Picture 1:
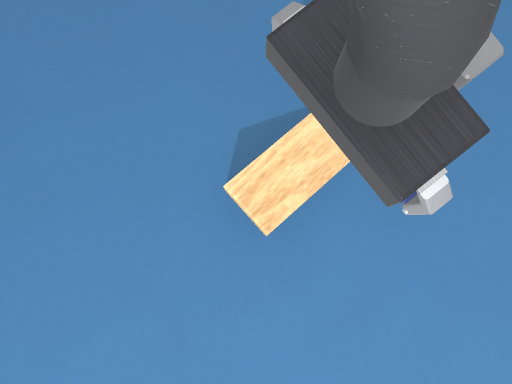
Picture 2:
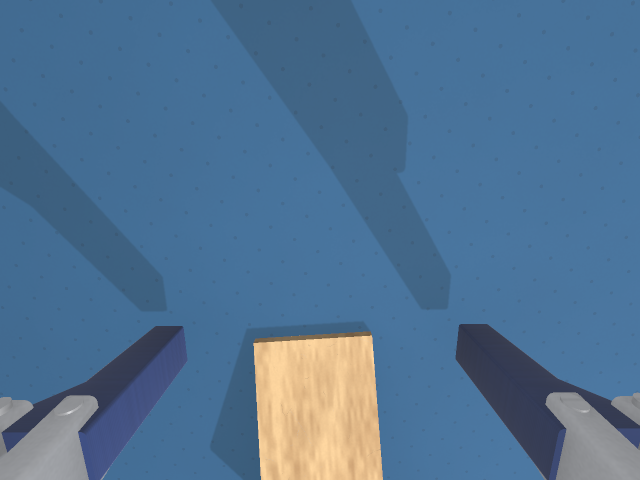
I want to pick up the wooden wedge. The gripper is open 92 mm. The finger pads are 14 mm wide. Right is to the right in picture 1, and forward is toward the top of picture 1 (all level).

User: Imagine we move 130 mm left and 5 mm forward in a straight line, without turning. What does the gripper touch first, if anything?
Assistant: The wooden wedge
